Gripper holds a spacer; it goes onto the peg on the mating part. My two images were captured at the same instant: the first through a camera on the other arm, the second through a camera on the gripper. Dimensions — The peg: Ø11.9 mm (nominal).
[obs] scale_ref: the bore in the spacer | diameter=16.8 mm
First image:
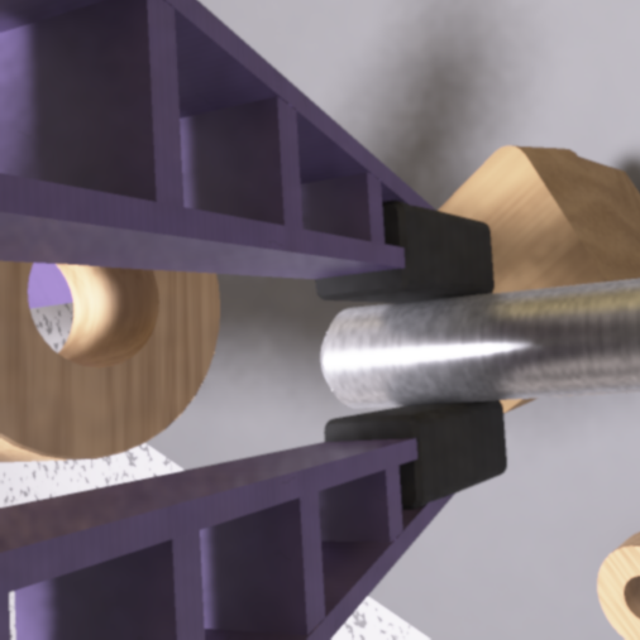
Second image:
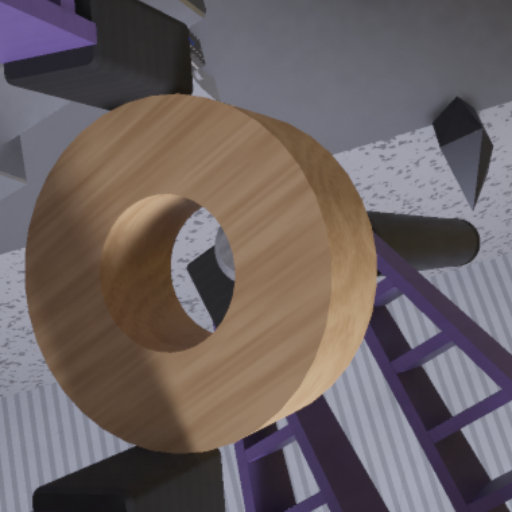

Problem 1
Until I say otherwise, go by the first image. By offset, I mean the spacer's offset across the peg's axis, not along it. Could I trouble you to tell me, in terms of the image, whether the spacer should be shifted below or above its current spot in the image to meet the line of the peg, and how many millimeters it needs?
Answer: Below, 10 mm
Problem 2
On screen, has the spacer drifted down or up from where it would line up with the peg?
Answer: Up
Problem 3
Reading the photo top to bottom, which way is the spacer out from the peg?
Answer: Toward the top
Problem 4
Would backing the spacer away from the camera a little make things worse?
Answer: No
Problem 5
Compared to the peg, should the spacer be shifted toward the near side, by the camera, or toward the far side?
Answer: Toward the far side, 8 mm.
